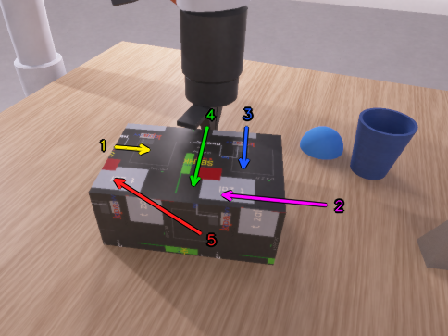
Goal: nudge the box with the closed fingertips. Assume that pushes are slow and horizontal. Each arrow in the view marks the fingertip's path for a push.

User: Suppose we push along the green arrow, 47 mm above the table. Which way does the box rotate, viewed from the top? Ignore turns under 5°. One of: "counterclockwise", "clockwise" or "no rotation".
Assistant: no rotation
